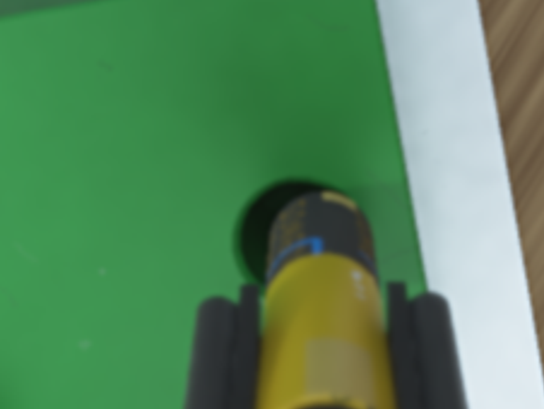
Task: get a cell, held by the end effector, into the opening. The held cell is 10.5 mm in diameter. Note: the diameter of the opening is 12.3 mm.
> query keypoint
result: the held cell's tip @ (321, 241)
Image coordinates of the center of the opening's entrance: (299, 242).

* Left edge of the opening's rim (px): (238, 242)
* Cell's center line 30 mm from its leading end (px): (324, 376)
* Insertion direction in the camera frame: [0.00, -0.07, 1.00]
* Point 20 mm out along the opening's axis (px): (297, 322)
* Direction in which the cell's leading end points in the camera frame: [0.00, -0.08, 1.00]
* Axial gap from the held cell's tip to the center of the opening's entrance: 0.2 mm
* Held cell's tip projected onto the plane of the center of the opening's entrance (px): (321, 240)

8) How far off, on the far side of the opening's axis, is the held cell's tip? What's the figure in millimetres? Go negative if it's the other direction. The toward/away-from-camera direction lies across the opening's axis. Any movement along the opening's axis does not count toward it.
-0.2

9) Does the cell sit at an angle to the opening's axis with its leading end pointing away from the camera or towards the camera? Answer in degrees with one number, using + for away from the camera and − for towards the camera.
-1

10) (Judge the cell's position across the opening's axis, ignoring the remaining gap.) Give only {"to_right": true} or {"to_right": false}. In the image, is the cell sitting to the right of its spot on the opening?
{"to_right": true}

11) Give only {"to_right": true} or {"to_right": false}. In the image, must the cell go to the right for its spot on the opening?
{"to_right": false}
